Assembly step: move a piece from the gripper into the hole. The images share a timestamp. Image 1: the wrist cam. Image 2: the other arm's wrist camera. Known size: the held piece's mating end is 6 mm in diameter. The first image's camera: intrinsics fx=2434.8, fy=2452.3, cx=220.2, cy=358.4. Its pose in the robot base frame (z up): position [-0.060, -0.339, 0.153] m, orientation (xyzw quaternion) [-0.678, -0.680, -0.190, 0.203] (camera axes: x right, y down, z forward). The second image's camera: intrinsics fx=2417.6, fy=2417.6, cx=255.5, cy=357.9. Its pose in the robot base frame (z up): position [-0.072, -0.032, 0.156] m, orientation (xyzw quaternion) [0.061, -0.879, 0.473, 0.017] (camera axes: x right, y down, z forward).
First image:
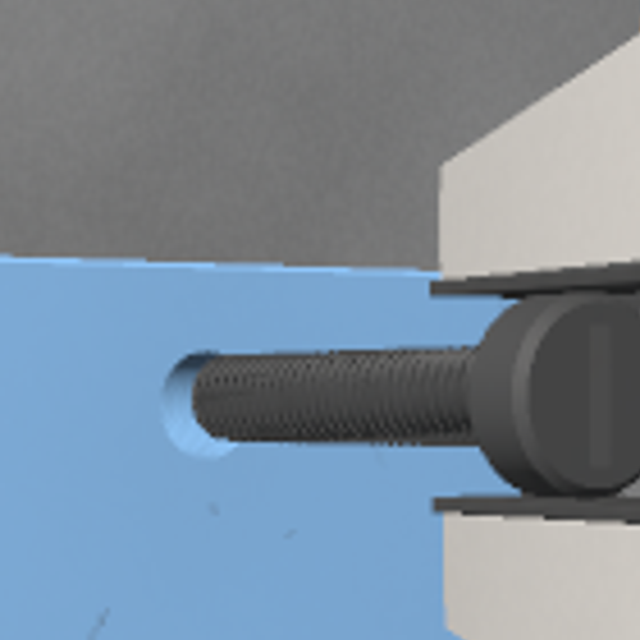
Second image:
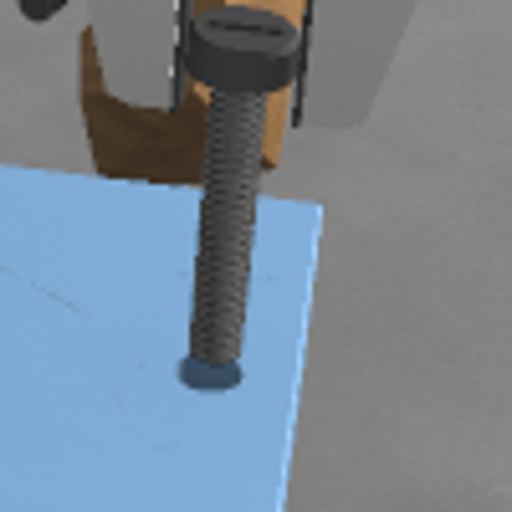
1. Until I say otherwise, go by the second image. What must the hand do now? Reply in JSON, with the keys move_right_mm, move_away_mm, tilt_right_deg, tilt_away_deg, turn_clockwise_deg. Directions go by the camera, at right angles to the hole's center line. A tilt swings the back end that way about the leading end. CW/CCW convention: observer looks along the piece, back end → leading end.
{"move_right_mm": -0.5, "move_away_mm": -0.2, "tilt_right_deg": 0, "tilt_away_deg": 0, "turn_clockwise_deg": 0}
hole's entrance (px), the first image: (206, 405)
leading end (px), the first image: (225, 398)
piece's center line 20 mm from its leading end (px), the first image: (399, 396)
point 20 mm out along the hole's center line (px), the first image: (376, 404)
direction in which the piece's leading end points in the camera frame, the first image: [-0.53, 0.02, 0.85]
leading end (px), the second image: (214, 351)
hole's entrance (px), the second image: (208, 372)
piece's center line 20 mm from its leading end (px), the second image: (229, 190)
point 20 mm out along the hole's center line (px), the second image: (223, 213)
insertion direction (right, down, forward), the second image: [-0.09, 0.83, 0.55]
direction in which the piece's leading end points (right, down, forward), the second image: [-0.09, 0.83, 0.55]
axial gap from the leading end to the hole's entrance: 3 mm
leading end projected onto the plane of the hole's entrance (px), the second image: (212, 372)
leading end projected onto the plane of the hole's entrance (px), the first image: (204, 398)
